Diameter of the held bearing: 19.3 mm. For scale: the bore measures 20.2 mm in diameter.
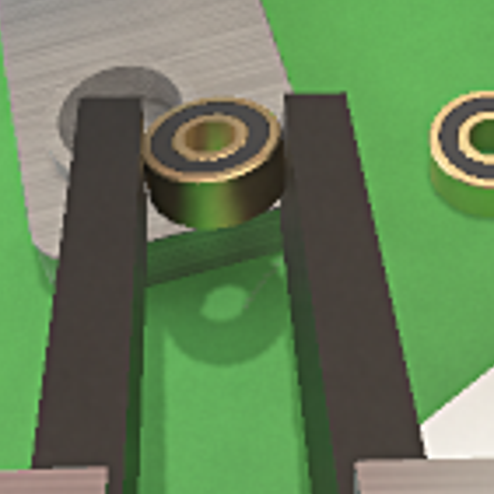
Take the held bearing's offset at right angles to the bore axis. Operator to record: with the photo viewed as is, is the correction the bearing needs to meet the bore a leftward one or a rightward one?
Leftward

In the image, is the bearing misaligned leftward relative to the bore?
No

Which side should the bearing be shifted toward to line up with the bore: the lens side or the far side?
the far side

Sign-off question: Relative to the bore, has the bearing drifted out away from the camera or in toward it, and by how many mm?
In toward the camera, 25.8 mm

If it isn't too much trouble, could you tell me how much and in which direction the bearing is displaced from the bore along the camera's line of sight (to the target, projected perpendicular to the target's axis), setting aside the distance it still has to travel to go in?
25.8 mm toward the camera

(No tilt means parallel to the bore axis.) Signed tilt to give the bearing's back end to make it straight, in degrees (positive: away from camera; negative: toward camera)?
-17°

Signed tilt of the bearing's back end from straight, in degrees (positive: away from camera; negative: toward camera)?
+17°
